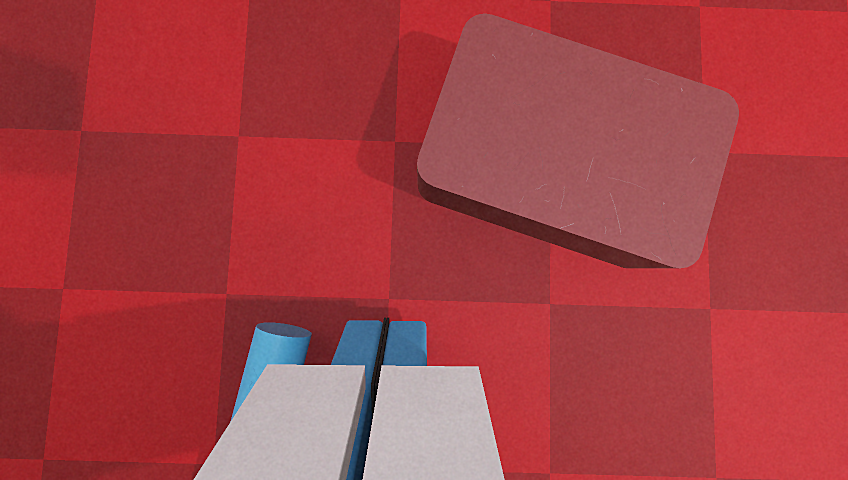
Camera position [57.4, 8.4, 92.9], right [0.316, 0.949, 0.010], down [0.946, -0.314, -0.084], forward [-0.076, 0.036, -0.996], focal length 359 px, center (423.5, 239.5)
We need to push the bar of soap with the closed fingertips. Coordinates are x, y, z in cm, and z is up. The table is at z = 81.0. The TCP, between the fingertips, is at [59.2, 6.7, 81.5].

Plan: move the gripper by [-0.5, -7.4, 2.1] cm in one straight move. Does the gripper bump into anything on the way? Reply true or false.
true

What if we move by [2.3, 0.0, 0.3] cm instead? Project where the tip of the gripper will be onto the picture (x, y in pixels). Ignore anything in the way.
[409, 419]
